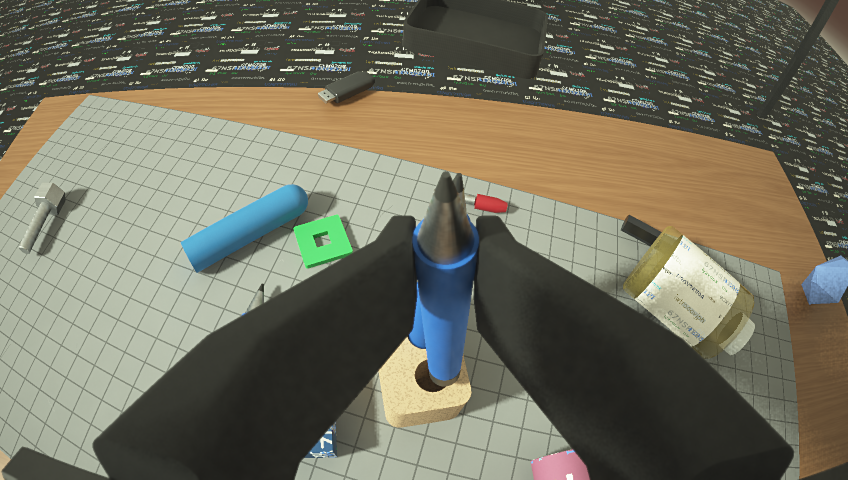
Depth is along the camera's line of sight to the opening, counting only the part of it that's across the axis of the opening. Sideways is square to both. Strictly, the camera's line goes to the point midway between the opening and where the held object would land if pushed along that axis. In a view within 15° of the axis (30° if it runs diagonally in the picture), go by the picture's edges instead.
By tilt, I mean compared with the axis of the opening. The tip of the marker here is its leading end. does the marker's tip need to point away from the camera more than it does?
no
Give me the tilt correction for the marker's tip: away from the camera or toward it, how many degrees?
Toward the camera, 6.8°
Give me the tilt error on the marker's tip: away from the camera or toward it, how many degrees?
Away from the camera, 6.8°
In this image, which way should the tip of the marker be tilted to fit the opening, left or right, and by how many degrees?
Left, 5.2 degrees
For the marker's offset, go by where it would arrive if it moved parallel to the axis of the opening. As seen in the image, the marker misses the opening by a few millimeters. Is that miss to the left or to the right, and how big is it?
To the right, 5 mm
